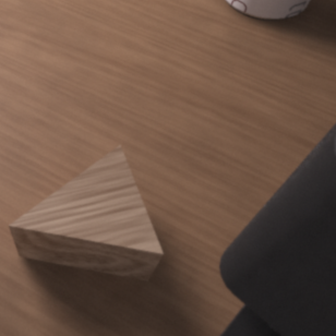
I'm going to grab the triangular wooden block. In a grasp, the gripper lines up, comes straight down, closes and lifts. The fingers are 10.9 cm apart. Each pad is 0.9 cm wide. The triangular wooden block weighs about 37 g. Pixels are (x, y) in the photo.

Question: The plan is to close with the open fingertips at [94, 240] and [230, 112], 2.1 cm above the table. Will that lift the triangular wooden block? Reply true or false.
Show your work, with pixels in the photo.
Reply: Way in: a finger hits the triangular wooden block at [88, 220].
Answer: false
